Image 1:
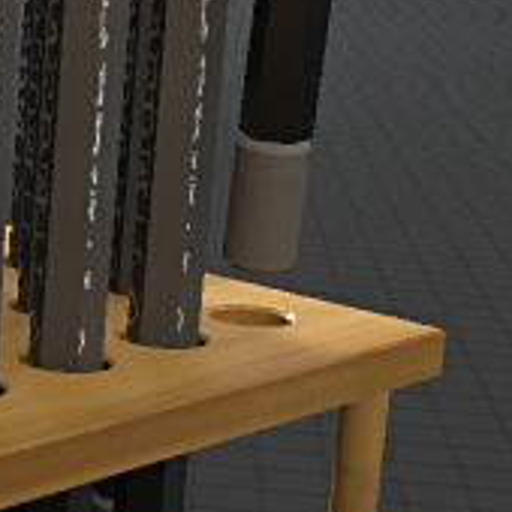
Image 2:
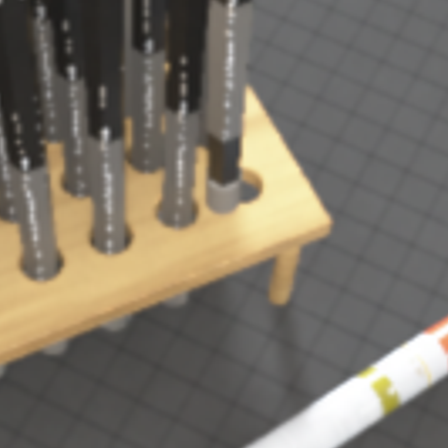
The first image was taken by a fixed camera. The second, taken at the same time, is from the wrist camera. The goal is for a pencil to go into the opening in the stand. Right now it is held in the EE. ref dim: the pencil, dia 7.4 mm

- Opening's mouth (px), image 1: [250, 315]
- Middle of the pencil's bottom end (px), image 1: [257, 266]
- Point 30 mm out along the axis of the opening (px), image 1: [276, 37]
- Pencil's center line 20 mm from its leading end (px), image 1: [282, 77]
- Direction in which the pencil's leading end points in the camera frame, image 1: [-0.04, 0.92, 0.39]
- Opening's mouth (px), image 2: [242, 185]
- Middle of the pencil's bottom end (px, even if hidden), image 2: [222, 200]
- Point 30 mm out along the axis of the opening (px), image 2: [253, 102]
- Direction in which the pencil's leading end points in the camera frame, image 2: [-0.01, 0.36, 0.93]
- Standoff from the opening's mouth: 7.6 mm
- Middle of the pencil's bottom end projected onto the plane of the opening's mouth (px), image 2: [220, 219]
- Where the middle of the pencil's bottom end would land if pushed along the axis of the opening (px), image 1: [250, 337]
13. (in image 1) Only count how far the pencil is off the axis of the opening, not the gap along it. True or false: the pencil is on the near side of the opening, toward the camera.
True
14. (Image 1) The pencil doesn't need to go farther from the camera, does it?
Yes, it does.
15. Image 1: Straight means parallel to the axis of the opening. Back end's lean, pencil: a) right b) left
a
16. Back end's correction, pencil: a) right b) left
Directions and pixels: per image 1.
b
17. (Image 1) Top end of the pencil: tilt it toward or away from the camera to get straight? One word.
away
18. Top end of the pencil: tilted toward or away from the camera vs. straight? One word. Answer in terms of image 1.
toward
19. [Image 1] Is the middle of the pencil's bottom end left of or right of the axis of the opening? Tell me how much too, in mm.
Right, 0.3 mm
